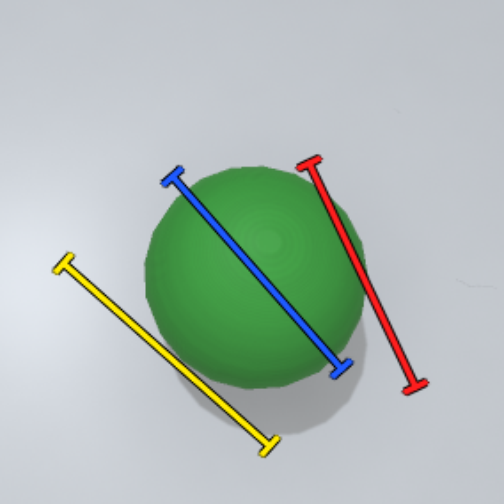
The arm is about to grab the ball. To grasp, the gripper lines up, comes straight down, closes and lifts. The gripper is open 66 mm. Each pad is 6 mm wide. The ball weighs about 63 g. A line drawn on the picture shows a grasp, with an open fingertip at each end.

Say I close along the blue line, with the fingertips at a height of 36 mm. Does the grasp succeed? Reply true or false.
true
